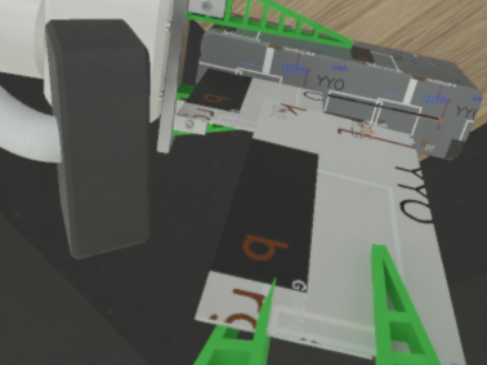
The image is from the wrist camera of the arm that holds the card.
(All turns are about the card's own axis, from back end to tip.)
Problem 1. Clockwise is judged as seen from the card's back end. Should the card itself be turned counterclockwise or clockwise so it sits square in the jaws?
counterclockwise
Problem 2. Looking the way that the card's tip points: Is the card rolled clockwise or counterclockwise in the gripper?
clockwise
